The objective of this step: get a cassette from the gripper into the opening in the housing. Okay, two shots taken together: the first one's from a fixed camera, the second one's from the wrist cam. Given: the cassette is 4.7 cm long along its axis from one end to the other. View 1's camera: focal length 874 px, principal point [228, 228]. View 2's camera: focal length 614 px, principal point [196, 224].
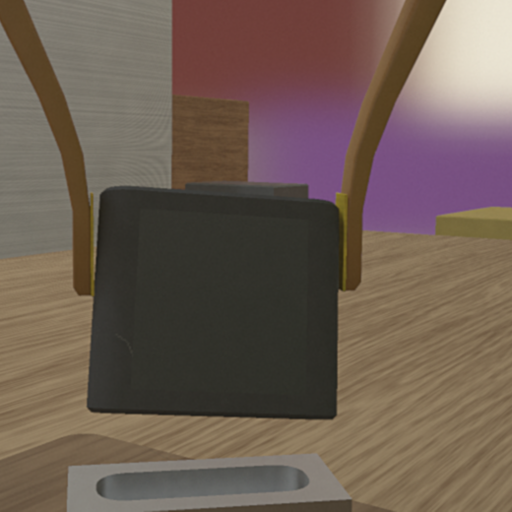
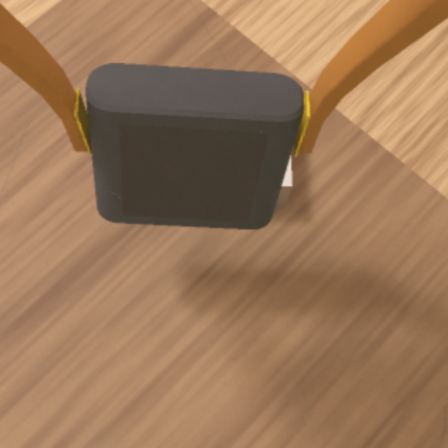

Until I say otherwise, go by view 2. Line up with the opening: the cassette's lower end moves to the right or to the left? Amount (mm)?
4.2 mm right
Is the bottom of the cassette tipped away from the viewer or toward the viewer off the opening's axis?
Toward
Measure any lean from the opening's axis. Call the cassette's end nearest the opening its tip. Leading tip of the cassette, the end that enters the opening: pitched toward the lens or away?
Toward the lens
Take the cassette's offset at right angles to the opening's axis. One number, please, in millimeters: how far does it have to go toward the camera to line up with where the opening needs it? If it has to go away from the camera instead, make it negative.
-34.7 mm
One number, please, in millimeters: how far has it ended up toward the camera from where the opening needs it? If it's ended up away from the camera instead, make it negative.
+34.7 mm
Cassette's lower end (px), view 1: [212, 415]
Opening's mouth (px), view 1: [203, 481]
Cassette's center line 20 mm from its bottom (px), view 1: [215, 321]
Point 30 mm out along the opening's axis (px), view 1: [204, 366]
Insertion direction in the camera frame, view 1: [-0.01, 1.00, 0.09]
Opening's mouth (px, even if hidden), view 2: [196, 145]
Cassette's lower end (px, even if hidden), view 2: [185, 205]
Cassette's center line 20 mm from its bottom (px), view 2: [189, 162]
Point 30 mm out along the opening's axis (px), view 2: [196, 102]
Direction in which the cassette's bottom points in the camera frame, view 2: [-0.07, 0.58, 0.81]
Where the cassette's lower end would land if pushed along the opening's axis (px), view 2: [186, 235]
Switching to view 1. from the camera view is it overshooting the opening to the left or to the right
to the right
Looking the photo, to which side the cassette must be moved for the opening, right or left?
Left
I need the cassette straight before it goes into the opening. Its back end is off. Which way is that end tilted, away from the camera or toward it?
Away from the camera.
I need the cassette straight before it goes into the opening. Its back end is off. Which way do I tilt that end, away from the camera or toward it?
Toward the camera.
